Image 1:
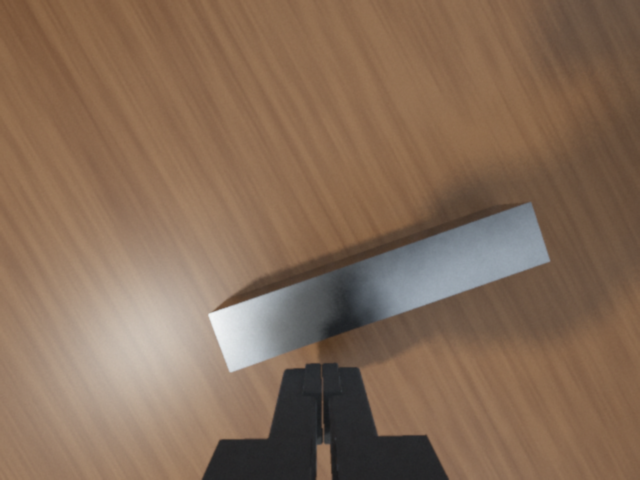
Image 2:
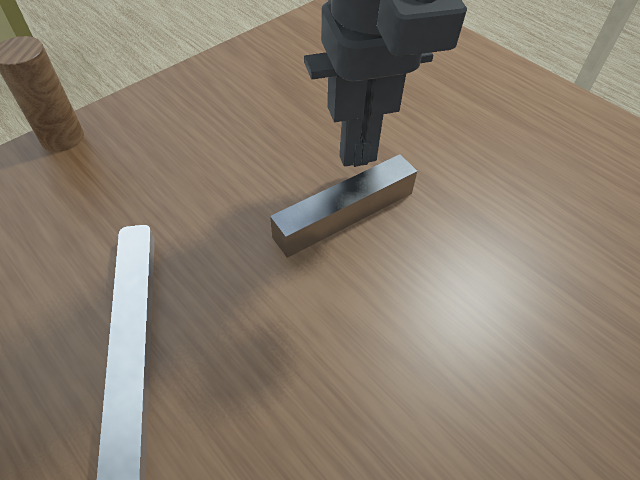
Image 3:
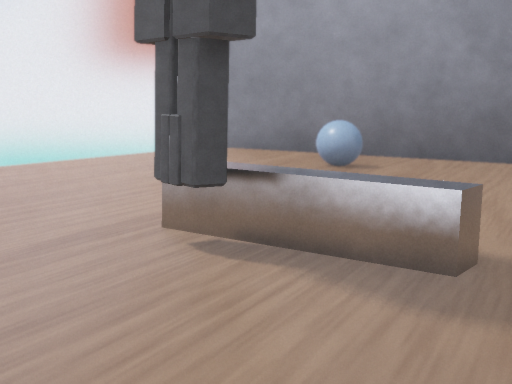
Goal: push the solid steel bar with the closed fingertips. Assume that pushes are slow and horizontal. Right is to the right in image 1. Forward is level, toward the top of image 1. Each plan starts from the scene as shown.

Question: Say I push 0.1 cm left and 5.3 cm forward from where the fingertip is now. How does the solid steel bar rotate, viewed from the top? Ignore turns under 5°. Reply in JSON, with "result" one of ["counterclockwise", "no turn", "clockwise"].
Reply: {"result": "clockwise"}

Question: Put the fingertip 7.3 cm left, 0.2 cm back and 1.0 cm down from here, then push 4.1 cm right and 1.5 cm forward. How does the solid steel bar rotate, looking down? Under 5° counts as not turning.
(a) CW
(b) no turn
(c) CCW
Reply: b

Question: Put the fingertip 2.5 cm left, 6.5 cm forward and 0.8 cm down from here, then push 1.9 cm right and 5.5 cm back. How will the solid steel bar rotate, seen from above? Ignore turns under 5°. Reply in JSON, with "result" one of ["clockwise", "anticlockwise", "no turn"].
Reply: {"result": "anticlockwise"}

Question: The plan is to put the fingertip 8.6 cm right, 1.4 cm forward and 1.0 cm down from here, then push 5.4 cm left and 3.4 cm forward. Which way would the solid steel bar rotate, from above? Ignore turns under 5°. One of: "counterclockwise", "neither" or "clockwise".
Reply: counterclockwise

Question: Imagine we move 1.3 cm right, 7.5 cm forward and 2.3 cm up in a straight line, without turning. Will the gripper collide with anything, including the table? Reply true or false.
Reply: true
